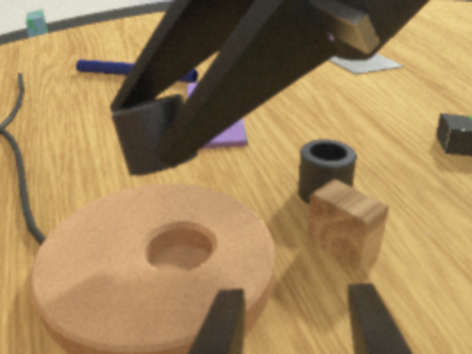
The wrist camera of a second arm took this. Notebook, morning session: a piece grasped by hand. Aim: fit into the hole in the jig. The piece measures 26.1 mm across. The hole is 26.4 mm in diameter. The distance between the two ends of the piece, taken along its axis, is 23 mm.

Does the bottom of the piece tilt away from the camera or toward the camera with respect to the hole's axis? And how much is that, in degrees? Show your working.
If it were straight, the piece would be seen about 60° from end-on
It's seen about 80° from end-on
Its rear end leans 80 - 60 = 20° away from the camera, so its bottom points toward the camera
Answer: toward, 20°

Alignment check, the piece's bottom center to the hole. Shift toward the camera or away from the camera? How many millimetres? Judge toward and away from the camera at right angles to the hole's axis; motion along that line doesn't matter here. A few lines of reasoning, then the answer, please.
Bottom at (163, 163), hole at (178, 245)
Gap along the axis ≈ 31.4 mm
Pushed straight in, it lands at (172, 231)
Its miss has a component of 14.6 px away from the camera
Scale that way ≈ 1.6 px/mm
Offset = 14.6 / 1.6 = 9.1 mm
Answer: toward, 9.1 mm
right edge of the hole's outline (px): (211, 240)
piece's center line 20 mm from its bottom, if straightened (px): (157, 114)
